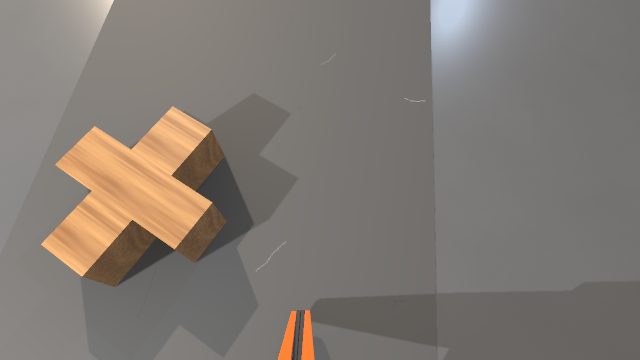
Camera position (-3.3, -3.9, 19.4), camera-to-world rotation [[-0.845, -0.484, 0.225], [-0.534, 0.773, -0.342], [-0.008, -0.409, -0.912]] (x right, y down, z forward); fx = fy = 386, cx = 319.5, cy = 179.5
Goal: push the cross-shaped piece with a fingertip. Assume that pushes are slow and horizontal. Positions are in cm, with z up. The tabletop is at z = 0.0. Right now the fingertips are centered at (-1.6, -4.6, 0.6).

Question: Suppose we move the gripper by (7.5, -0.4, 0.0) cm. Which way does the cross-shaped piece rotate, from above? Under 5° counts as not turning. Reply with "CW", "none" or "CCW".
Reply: none

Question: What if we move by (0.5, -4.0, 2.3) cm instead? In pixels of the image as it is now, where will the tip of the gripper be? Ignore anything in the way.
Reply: (338, 225)
